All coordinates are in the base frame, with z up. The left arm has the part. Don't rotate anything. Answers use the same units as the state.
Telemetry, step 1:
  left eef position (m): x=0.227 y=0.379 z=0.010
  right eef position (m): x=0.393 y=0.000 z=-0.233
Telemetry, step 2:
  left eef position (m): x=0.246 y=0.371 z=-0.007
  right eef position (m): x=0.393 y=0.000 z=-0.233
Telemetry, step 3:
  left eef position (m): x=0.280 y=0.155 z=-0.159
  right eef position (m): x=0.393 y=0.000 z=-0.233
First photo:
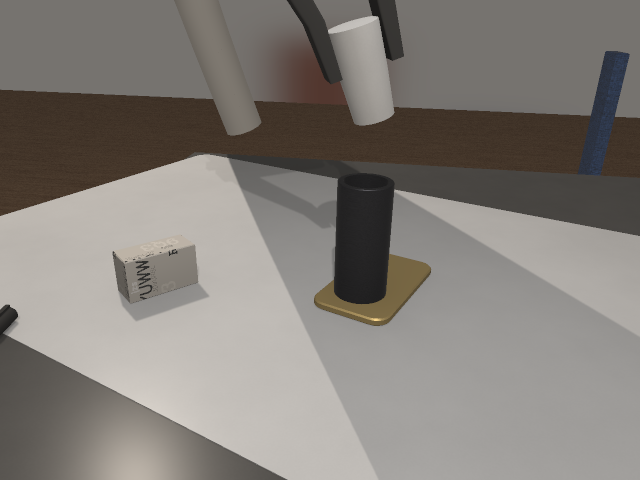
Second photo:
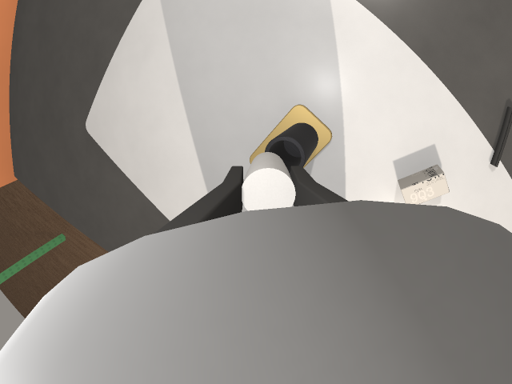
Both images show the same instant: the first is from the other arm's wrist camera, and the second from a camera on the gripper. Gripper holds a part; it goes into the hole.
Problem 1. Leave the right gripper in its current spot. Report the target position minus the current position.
x=0.000 y=0.000 z=0.000
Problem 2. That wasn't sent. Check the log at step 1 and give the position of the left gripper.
x=0.227 y=0.379 z=0.010
